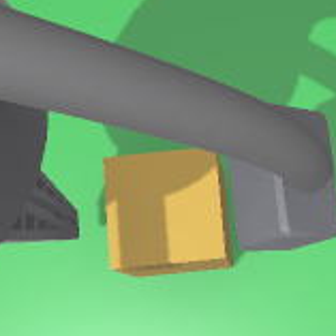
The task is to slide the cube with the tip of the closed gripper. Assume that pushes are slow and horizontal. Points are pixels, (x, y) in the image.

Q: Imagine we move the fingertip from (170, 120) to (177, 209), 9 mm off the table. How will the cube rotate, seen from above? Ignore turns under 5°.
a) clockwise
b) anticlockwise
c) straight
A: c
